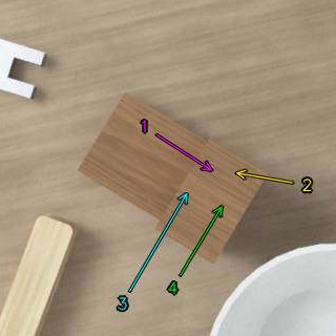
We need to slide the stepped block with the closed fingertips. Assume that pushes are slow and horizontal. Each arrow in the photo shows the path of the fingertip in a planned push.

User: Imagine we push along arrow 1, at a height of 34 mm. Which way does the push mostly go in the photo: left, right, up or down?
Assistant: right

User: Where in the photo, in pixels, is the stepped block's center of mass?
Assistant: (189, 185)

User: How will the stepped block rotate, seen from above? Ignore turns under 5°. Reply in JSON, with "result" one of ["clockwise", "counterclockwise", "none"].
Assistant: {"result": "clockwise"}
